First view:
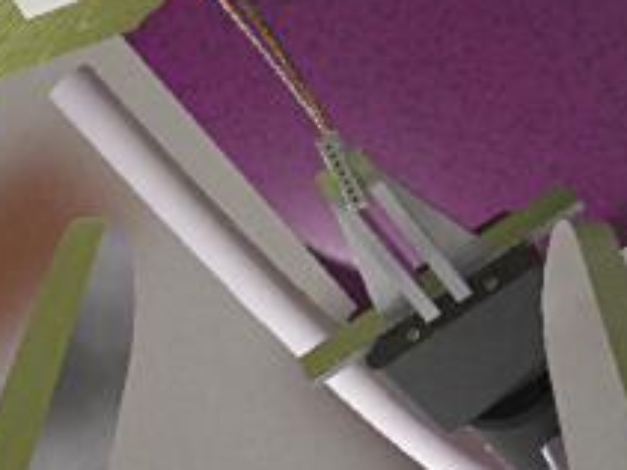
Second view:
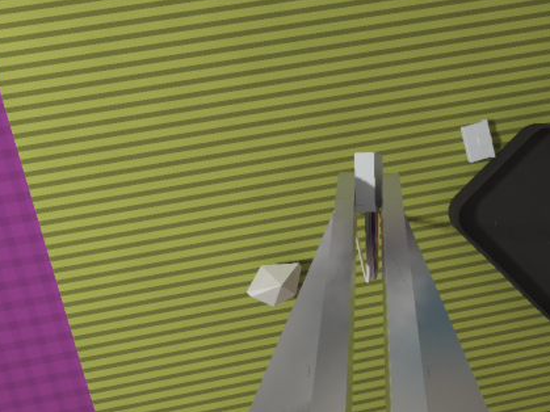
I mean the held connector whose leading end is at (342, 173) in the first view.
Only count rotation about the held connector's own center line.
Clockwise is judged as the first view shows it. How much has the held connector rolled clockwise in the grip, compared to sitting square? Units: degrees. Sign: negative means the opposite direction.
8

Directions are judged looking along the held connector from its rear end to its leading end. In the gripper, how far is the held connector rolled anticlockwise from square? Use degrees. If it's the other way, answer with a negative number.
8

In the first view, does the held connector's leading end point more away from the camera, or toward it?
Toward

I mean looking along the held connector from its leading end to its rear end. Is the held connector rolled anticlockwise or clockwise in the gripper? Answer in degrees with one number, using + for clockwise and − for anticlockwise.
8
